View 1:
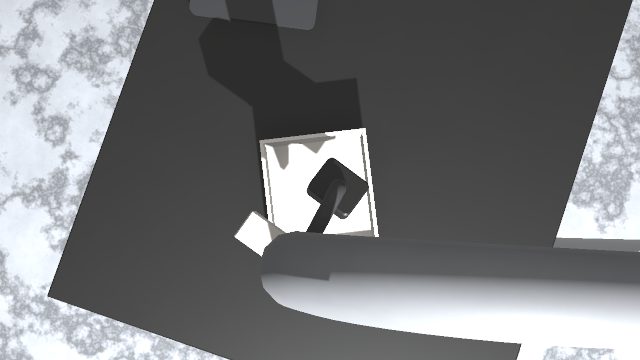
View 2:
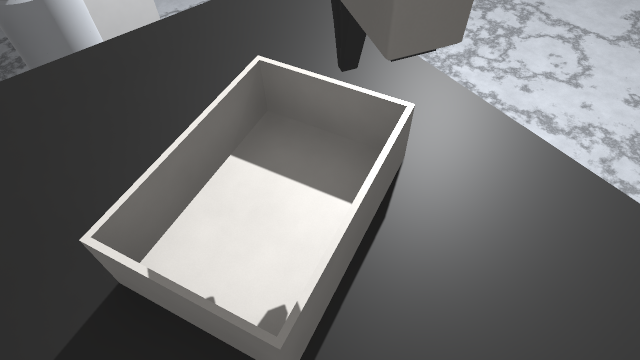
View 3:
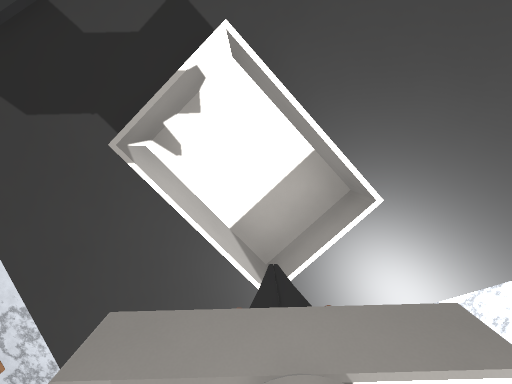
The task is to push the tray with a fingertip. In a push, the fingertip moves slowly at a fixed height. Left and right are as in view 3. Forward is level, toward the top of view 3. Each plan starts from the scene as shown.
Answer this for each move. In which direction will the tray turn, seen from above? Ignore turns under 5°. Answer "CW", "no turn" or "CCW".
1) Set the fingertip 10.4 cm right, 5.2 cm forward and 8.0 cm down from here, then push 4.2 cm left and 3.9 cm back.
CW
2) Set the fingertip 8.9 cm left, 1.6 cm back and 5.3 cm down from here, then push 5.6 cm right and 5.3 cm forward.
no turn
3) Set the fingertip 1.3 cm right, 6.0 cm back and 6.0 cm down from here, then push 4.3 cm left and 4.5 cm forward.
CW
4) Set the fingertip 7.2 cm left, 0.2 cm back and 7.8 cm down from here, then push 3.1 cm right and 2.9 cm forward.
no turn
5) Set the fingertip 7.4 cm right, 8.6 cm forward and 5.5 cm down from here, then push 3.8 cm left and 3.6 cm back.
CW
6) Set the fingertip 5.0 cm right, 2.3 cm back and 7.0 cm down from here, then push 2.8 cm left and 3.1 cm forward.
no turn
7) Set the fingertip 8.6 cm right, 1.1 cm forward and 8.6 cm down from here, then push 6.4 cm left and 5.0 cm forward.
CCW
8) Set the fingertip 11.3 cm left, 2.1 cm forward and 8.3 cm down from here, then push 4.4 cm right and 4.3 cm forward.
CW
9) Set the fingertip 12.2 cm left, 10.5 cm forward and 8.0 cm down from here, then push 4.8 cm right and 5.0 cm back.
CCW
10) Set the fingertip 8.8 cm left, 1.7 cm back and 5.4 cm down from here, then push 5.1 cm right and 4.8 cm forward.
no turn
